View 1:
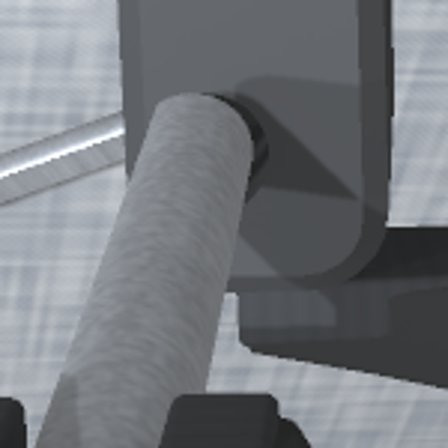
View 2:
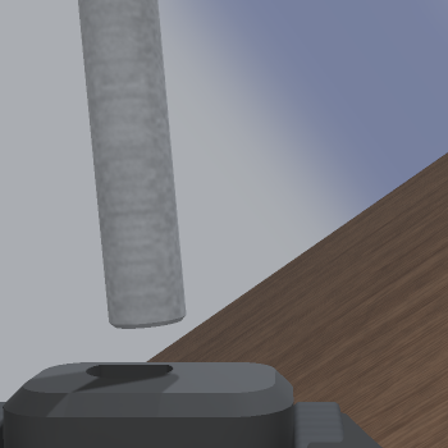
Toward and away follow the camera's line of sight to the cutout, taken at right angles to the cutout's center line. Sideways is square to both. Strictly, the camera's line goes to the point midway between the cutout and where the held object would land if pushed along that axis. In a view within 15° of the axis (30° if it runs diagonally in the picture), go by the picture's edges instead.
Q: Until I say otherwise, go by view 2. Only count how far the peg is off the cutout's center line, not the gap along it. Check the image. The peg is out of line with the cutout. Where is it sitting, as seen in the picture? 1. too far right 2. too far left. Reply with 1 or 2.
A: 1

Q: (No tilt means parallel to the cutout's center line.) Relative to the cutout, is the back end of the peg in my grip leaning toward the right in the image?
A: No
